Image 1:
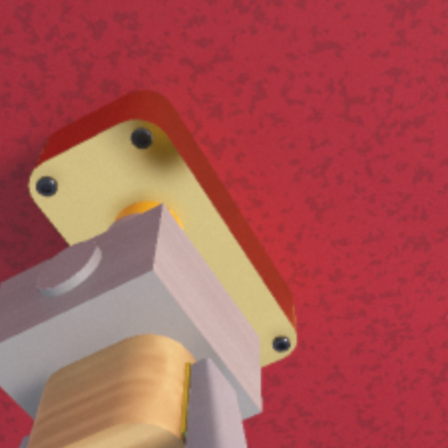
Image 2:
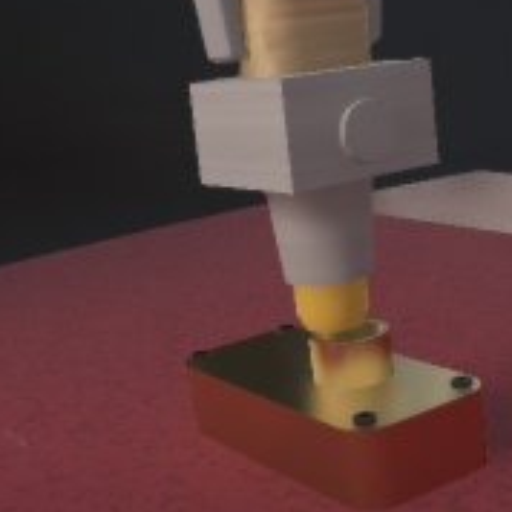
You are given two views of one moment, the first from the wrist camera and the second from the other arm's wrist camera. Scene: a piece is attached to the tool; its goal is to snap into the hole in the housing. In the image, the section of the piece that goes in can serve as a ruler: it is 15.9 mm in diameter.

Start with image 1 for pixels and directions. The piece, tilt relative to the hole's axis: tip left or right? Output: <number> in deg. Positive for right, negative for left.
0
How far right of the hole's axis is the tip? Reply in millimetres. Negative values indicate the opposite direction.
0.6
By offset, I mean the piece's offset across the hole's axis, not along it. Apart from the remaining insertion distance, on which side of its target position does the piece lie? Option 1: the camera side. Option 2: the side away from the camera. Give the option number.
1
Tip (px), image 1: (149, 224)
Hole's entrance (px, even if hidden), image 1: (139, 271)
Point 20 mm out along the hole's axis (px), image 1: (130, 320)
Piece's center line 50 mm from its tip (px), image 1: (125, 366)
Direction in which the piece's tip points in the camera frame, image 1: [-0.05, -0.57, 0.82]
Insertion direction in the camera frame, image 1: [-0.05, -0.57, 0.82]
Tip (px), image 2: (335, 324)
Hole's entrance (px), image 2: (348, 331)
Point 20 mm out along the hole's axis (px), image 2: (339, 248)
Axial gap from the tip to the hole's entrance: 7.4 mm
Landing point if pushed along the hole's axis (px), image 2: (339, 356)
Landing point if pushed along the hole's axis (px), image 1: (152, 208)
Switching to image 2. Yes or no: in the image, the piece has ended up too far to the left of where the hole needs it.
Yes
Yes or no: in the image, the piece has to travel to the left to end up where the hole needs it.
No
